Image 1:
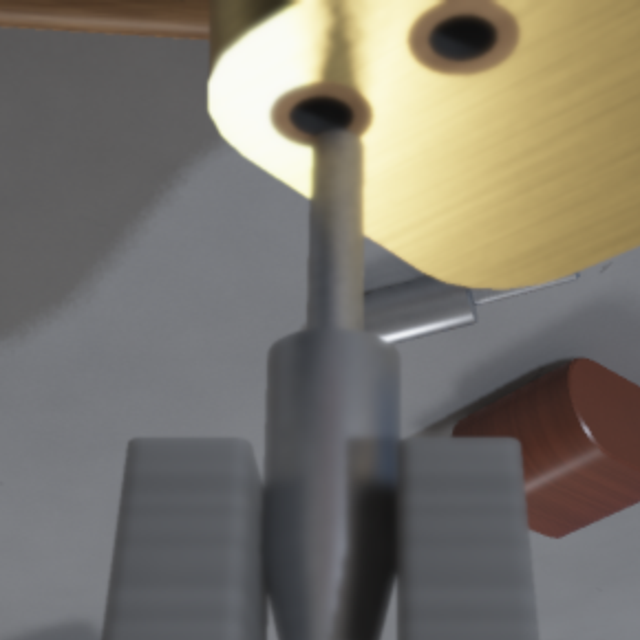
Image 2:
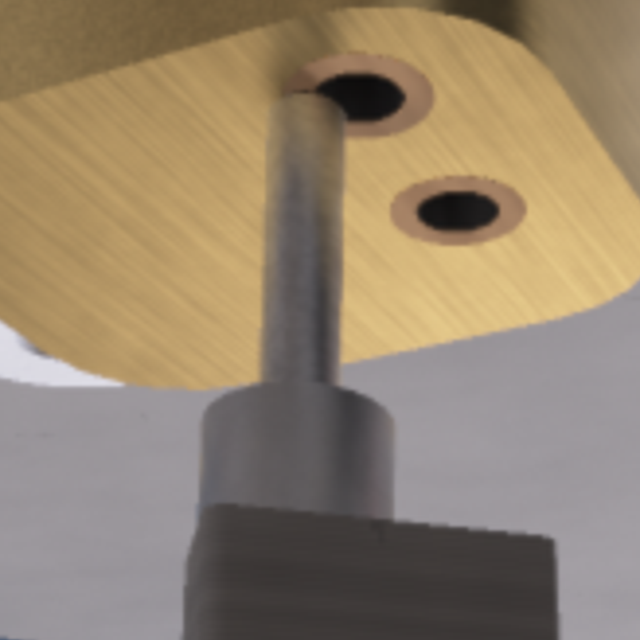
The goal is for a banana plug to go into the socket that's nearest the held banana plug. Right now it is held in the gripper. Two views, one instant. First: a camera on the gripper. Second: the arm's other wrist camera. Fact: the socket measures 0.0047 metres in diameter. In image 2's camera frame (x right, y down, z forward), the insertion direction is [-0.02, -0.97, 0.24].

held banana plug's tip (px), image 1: x=338, y=139
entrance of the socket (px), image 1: x=321, y=116
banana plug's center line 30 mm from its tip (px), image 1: x=331, y=518
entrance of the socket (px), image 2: x=358, y=97
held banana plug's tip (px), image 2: x=306, y=107
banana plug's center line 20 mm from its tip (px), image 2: x=297, y=464
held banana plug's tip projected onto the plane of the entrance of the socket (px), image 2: x=306, y=103
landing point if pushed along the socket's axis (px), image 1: x=338, y=136
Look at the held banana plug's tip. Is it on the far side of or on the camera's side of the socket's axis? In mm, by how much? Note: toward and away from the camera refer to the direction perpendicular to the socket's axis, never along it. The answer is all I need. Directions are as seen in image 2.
far side, 0.6 mm
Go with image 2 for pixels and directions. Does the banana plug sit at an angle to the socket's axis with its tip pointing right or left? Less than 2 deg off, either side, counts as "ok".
ok
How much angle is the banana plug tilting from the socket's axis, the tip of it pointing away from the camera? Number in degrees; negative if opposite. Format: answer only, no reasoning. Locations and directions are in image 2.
+3
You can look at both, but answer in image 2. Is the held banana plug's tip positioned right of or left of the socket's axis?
left
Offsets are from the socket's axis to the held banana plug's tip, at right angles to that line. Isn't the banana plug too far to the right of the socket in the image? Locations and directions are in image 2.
No
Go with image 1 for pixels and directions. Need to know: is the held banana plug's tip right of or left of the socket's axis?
right
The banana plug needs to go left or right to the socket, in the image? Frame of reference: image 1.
Left
